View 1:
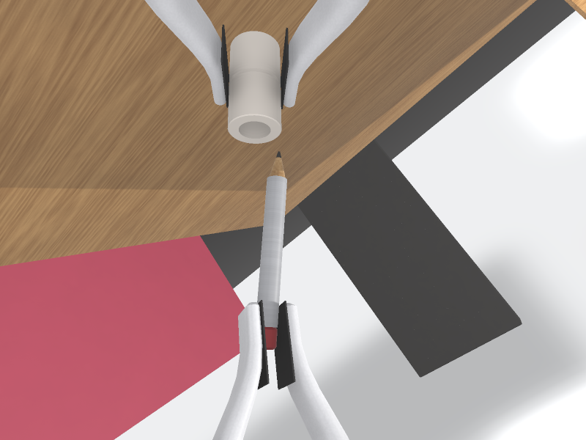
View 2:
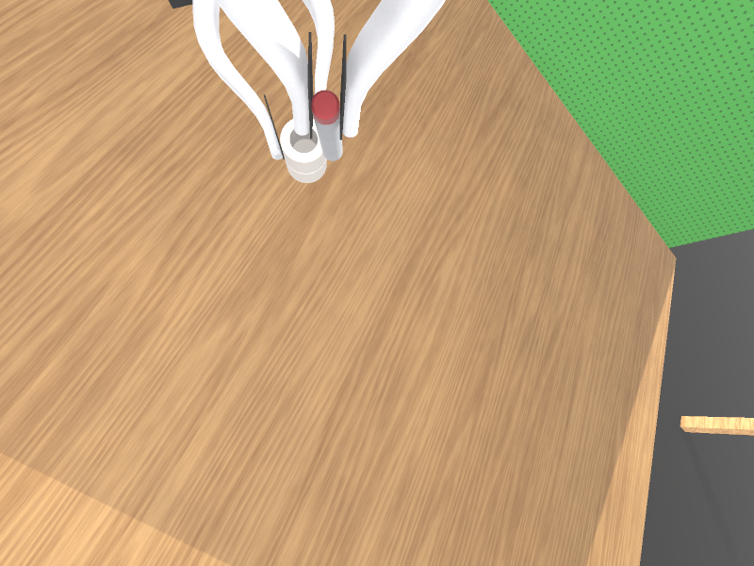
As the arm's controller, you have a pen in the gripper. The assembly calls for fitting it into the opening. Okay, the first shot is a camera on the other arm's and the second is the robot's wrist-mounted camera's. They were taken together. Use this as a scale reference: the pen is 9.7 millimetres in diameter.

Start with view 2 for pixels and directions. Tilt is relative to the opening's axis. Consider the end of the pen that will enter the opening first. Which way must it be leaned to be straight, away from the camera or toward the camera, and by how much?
Toward the camera, 6°
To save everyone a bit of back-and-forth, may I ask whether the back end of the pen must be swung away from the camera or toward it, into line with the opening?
Away
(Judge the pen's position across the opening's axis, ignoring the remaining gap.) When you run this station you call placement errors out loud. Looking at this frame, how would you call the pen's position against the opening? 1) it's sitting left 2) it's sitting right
2
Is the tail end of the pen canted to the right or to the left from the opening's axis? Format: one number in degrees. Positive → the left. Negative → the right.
3
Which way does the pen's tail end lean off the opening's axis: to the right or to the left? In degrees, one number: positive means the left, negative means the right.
3
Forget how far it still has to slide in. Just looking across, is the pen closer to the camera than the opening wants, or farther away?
closer
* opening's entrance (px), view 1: x=254, y=130
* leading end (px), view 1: x=279, y=151
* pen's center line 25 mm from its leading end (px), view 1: x=275, y=200
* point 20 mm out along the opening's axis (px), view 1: x=254, y=169
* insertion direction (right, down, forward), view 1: [-0.03, -0.94, 0.33]
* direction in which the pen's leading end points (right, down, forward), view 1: [0.06, -0.96, 0.26]
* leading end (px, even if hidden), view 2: x=333, y=156
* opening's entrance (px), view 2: x=303, y=139
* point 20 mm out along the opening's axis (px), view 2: x=301, y=125
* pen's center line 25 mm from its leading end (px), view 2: x=332, y=146
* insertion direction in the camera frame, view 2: [-0.10, 0.05, 0.99]
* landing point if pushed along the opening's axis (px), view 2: x=333, y=158
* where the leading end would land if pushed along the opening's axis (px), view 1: x=279, y=146
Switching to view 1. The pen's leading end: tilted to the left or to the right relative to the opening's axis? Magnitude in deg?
5 degrees right
